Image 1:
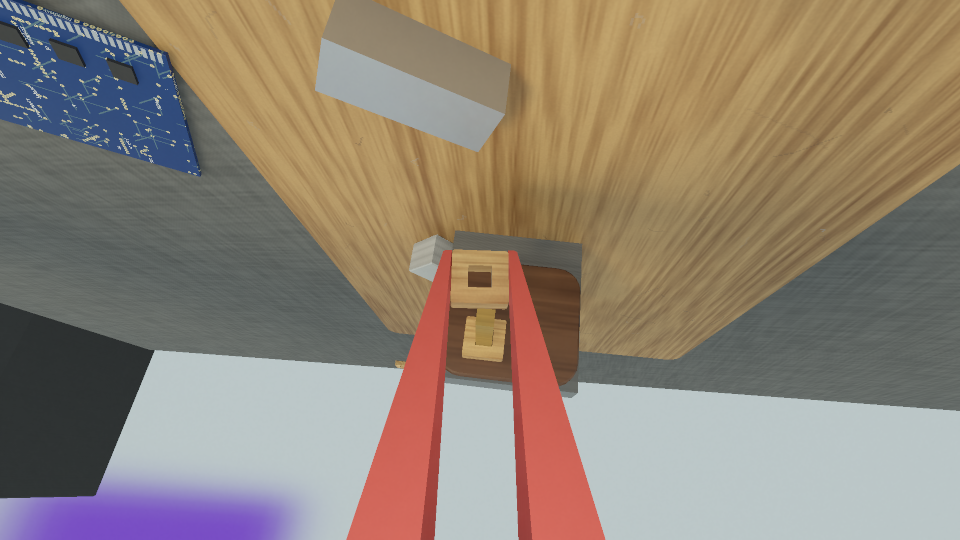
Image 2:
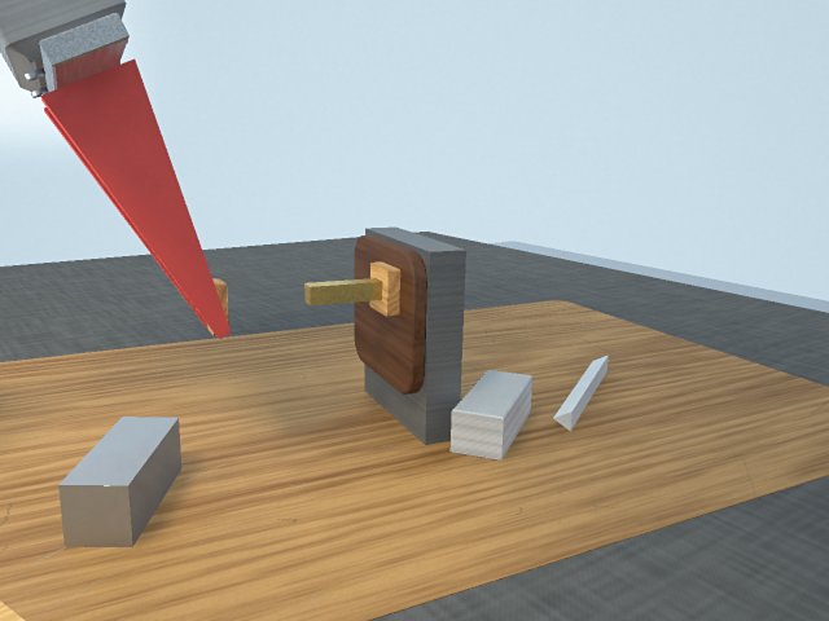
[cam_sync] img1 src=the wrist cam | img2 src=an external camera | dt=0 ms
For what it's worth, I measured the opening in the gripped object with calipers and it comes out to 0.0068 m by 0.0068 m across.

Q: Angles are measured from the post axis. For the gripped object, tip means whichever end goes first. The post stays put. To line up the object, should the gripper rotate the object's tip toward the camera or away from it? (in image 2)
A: Rotate the tip 3° away from the camera.

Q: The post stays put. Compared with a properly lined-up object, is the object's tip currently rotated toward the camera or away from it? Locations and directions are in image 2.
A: The tip is rotated 3° toward the camera.

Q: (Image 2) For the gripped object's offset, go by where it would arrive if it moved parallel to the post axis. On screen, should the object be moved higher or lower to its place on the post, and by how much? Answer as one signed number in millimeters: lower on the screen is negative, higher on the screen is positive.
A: +1.7 mm

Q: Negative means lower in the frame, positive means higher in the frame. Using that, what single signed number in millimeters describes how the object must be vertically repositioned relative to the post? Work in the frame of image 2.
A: +1.7 mm

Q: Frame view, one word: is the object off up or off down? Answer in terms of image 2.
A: down

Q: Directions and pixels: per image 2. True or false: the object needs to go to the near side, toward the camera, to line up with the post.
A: False

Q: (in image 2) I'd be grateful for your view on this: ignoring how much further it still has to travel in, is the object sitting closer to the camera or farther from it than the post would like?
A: closer
